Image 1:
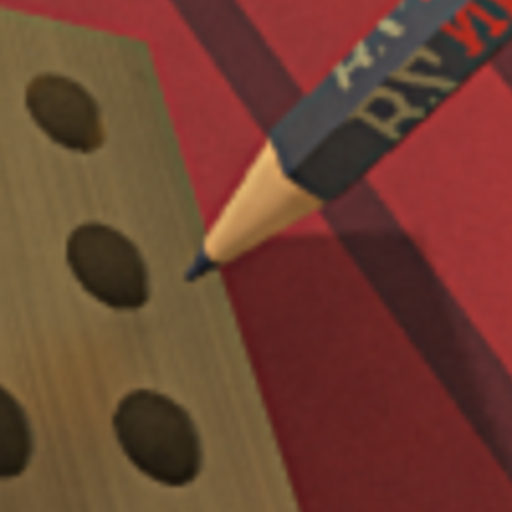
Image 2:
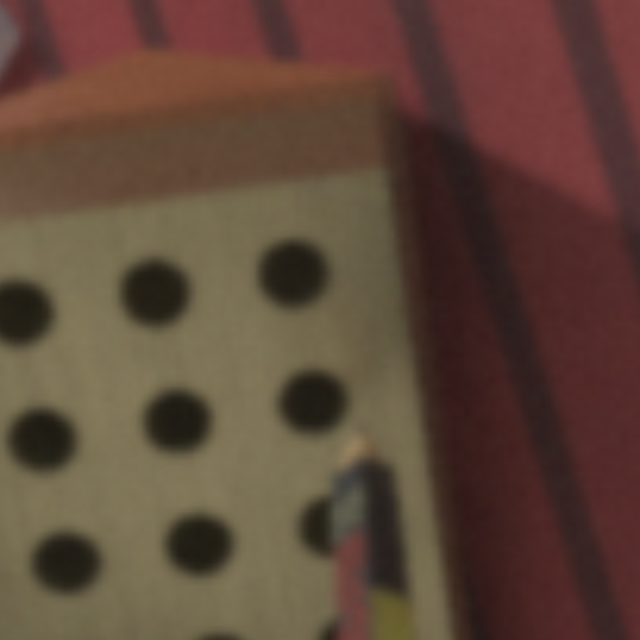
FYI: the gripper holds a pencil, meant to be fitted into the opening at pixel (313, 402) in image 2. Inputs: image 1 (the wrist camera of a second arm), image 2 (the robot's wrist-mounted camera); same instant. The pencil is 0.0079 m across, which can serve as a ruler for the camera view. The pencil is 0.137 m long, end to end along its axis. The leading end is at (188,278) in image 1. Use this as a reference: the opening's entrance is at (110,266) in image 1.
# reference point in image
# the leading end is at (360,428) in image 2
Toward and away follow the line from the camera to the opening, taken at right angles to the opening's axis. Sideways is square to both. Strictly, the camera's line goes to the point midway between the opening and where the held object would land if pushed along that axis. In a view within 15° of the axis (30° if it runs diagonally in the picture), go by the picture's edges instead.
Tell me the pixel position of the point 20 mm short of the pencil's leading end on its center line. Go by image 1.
(340,131)

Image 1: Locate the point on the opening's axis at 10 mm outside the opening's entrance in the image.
(179,195)

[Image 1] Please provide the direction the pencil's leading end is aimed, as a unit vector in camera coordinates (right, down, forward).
[-0.65, 0.56, 0.52]

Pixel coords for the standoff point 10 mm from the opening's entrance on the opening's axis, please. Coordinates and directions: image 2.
(314,437)

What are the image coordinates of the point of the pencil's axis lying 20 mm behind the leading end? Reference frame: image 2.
(367,503)

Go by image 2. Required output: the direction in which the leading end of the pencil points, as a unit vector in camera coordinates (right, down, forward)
[0.00, -0.31, 0.95]

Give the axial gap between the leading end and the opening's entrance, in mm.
3.1

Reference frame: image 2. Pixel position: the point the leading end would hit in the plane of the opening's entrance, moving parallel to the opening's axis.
(359,417)

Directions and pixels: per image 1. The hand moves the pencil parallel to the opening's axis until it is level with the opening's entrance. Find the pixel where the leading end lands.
(166,298)

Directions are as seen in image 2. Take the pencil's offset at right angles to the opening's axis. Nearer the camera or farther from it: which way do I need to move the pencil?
Nearer the camera.

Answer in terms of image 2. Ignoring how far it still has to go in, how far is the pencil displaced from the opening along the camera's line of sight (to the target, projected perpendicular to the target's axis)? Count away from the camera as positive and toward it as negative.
+2.1 mm

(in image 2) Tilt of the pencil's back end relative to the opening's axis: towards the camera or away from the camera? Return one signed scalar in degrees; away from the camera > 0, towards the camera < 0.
0

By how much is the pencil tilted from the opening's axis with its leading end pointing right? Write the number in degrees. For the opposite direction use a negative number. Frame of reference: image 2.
0

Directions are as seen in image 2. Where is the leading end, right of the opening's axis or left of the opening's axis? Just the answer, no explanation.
Right

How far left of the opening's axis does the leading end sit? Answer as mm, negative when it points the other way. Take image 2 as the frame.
-5.1
